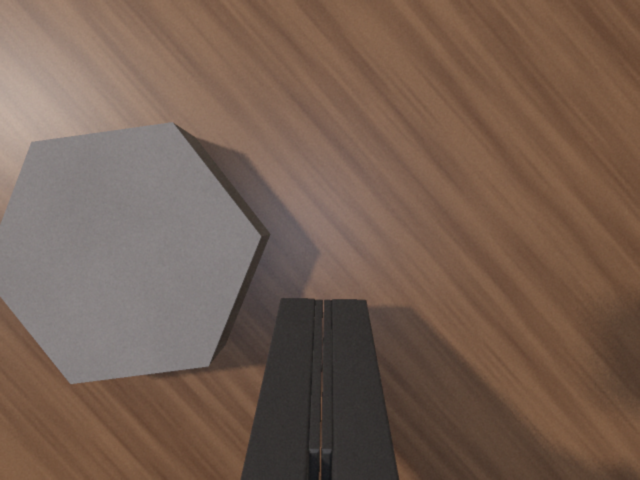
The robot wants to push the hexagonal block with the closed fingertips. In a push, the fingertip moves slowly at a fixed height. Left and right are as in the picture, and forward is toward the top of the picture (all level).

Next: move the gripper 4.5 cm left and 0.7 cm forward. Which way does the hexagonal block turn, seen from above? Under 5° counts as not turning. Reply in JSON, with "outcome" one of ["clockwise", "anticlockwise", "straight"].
{"outcome": "clockwise"}
